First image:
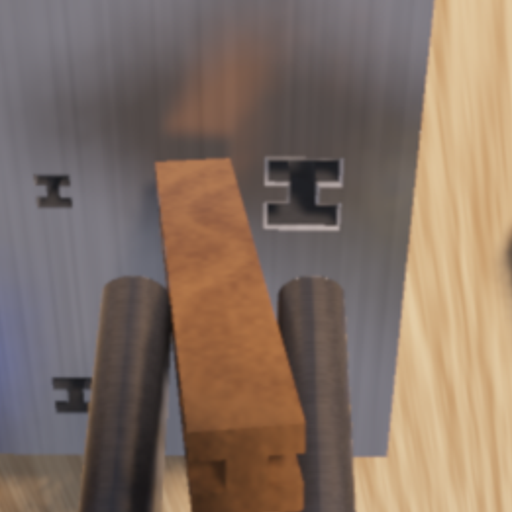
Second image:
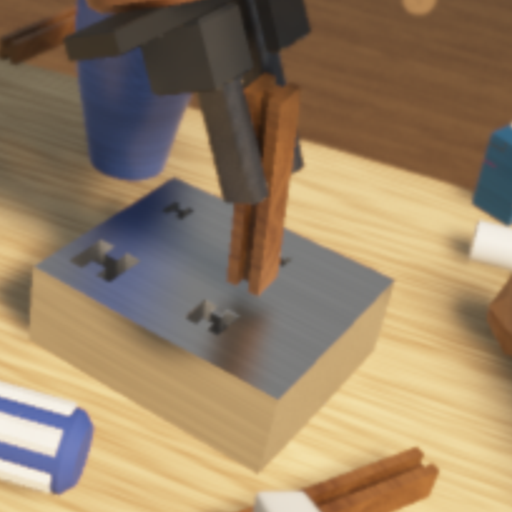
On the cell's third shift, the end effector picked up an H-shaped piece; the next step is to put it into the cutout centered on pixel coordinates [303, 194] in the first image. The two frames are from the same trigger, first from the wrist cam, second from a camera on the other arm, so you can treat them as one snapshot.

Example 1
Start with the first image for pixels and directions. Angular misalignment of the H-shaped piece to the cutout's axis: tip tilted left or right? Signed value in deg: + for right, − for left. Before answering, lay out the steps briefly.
Tip at (194, 194)
50 mm back along its center line: (230, 386)
If it were straight, that would be at (166, 387)
The difference has a component of 63.9 px right
At about 9.57 px/mm, that's 63.9 / 9.57 = 6.7 mm
Its tail end leans asin(6.7 / 50) = 8° that way, so its tip points left
=> -8
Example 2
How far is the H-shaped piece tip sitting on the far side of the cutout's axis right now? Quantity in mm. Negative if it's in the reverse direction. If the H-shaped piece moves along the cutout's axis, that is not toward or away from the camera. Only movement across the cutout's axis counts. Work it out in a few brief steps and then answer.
The first image: tip at (194, 194), cutout at (303, 194)
The second image: tip at (251, 278), cutout at (211, 316)
Let g be the gap along the axis, d the offset away from the first image's camera, and s the offset to the right in the first image
s ≈ -16.3 mm
In the first image it looks -1.4 mm out along the axis: 0.4 g + 0.91 d + 0.12 s = -1.4
In the second image it looks 12.7 mm out along the axis: 0.79 g + 0.29 d - 0.54 s = 12.7
Solving: g = 5.6 mm, d = -1.9 mm
=> -1.9
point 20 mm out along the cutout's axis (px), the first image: (308, 253)
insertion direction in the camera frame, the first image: [0.00, -0.55, 0.84]
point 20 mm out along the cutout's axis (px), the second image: (222, 258)
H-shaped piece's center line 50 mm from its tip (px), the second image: (268, 135)
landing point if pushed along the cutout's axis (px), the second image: (248, 294)
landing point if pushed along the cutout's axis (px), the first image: (196, 179)
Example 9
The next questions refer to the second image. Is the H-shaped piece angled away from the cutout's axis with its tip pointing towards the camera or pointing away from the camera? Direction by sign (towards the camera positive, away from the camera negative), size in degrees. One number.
-7
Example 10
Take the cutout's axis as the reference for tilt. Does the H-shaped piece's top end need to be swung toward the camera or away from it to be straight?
The top end needs to be swung away from the camera.
